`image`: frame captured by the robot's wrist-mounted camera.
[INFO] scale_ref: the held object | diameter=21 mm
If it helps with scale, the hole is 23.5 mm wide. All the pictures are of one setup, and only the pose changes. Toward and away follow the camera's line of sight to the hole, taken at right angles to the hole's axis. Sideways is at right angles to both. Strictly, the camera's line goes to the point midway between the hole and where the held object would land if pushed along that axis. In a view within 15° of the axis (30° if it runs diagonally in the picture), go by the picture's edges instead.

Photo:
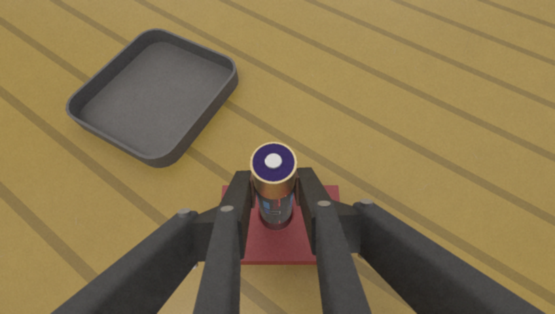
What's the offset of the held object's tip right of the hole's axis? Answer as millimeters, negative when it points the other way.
0
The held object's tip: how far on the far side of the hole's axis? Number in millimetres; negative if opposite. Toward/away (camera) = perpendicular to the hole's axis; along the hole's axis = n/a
0
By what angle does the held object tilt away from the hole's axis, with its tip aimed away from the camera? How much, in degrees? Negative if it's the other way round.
0.0

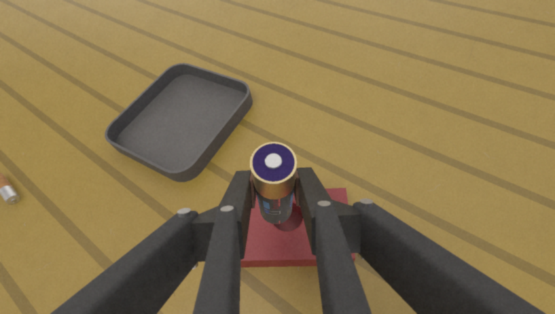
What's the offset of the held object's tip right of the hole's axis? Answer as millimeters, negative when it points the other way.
-6
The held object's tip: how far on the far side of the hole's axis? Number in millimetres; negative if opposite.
-3
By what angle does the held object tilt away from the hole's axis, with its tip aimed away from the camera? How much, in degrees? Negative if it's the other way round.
7.5

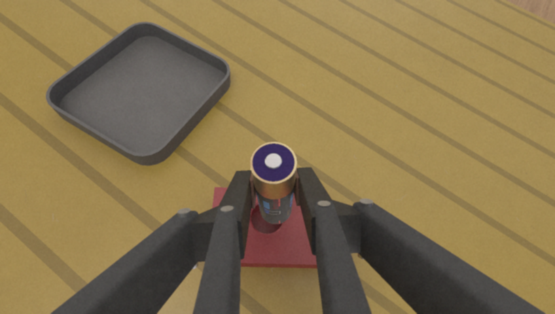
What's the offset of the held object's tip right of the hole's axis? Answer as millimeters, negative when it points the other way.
4
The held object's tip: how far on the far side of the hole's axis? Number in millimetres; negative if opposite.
2
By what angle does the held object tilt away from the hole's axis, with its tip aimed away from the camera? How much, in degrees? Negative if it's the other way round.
2.8

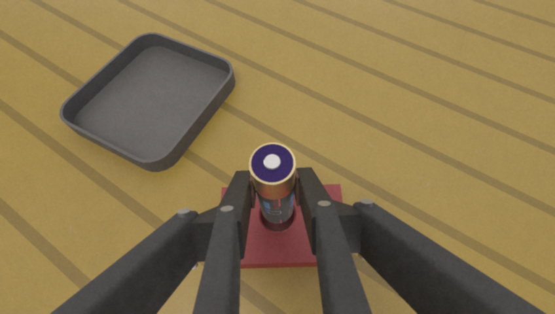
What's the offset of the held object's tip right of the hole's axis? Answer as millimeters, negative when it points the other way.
0
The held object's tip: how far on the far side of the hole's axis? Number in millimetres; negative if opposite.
2
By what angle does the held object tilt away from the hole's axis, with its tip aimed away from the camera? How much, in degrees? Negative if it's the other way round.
2.1

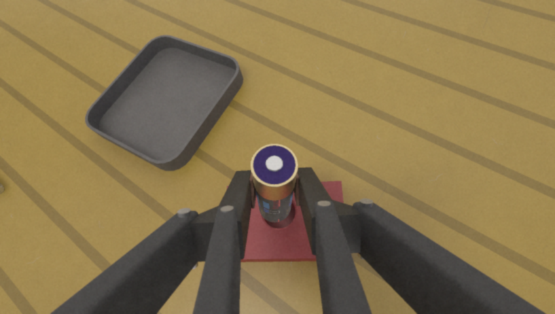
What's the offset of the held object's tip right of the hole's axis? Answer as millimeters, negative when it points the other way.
-1
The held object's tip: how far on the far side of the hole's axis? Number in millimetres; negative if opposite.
1
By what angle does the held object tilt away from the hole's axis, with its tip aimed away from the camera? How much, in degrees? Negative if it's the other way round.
3.7

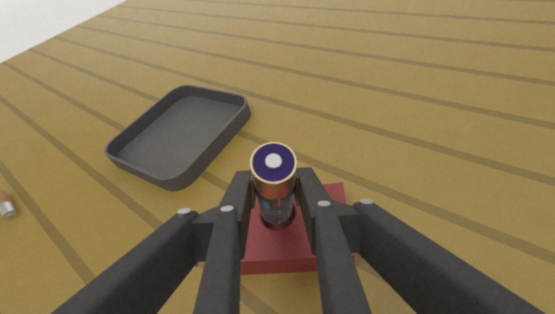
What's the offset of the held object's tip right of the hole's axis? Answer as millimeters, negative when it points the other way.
0
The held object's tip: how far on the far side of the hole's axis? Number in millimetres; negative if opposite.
2
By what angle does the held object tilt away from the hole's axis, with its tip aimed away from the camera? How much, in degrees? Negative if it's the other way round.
18.7

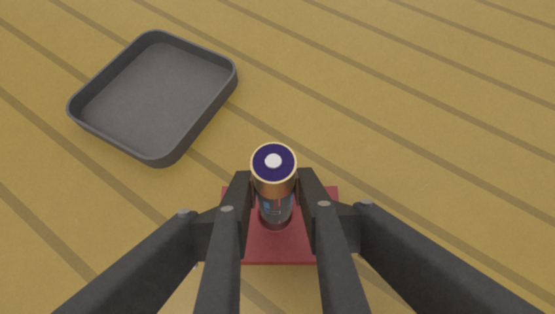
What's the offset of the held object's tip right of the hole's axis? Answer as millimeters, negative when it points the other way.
0
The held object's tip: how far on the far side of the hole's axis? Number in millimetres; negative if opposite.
0
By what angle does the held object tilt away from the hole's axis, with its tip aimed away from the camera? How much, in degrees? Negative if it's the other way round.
0.1

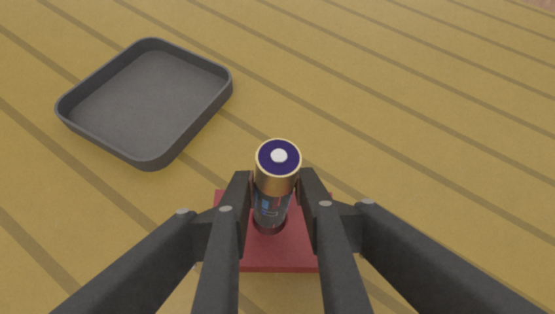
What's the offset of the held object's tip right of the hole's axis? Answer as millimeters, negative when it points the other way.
0
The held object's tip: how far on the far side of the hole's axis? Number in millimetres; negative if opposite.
0
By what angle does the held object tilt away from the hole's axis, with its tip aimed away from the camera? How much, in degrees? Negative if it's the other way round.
-0.1
